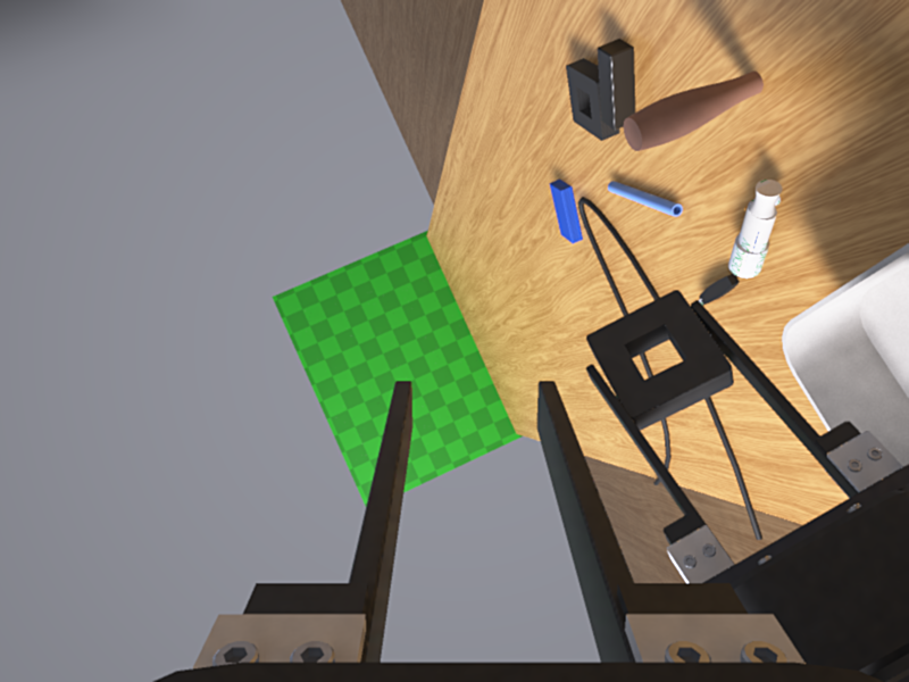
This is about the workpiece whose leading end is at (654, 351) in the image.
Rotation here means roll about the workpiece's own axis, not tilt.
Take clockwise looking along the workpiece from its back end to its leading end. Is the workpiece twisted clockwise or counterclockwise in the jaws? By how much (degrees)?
6° counterclockwise
